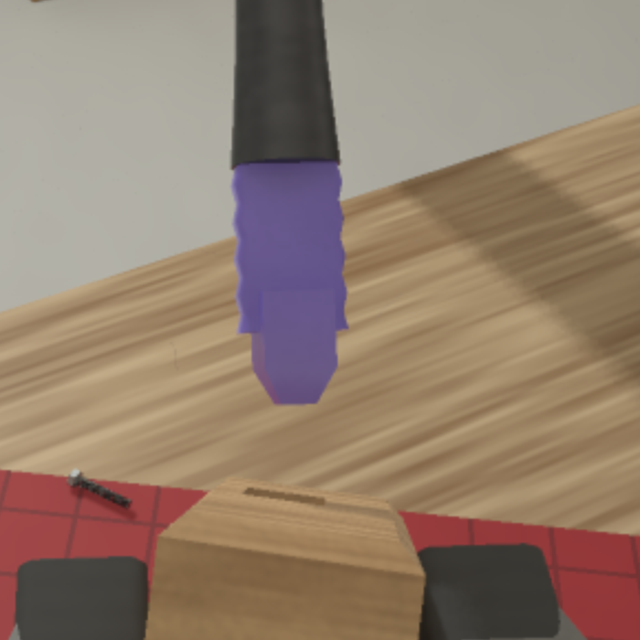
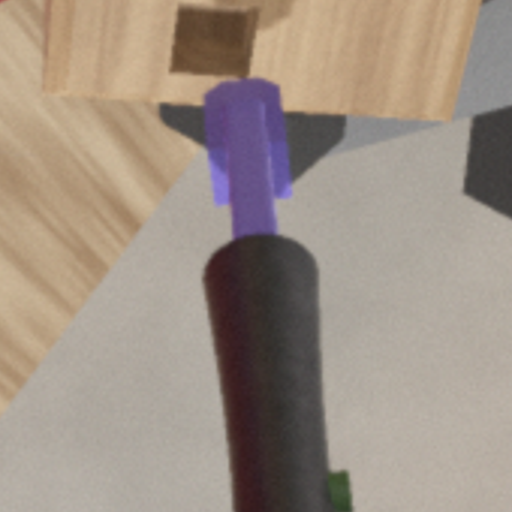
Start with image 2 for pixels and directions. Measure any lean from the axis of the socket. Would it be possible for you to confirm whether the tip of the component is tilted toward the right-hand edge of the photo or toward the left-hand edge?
It is tilted toward the right-hand edge.

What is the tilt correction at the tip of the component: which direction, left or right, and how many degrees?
Left, 2°

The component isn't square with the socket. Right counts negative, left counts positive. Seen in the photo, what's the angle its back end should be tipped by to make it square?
-2°

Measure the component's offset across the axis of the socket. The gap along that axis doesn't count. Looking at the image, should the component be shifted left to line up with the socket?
Yes

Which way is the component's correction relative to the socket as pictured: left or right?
Left

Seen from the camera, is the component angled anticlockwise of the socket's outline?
Yes

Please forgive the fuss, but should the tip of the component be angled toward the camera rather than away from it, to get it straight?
No
